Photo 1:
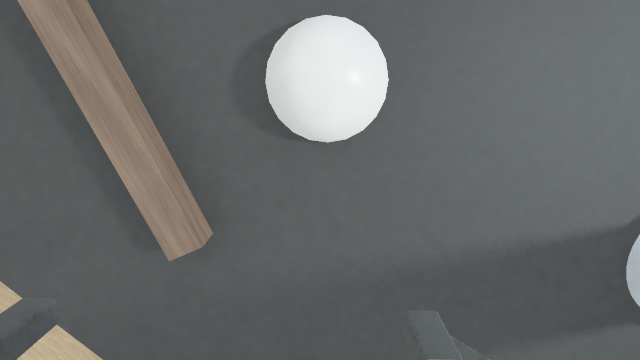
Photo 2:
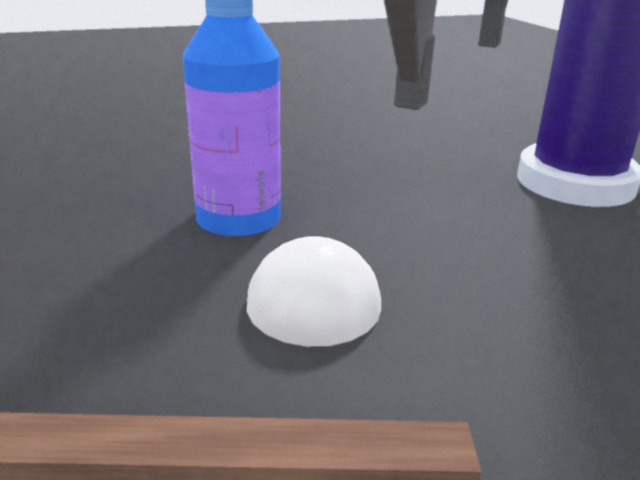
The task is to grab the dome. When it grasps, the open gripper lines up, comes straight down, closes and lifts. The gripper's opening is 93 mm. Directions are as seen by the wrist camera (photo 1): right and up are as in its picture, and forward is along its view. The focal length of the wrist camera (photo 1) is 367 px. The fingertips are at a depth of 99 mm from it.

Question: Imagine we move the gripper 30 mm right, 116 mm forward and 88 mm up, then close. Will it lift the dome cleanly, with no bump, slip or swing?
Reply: Yes

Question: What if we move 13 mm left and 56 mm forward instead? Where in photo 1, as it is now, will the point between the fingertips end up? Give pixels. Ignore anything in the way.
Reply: [232, 267]

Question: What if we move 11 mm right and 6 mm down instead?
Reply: [271, 338]

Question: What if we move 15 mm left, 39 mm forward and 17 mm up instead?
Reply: [216, 233]

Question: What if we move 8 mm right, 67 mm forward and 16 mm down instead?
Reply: [285, 297]

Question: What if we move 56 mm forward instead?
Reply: [263, 267]

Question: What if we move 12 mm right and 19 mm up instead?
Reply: [277, 244]
